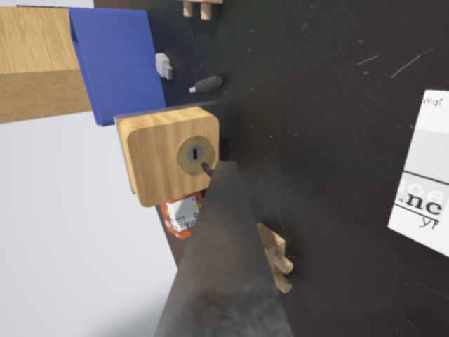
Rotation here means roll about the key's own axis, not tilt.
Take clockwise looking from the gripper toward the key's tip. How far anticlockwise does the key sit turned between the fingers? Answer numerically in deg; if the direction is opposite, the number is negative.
13.3

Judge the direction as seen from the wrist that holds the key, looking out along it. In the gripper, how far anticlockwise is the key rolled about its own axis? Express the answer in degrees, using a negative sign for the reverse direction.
13.3
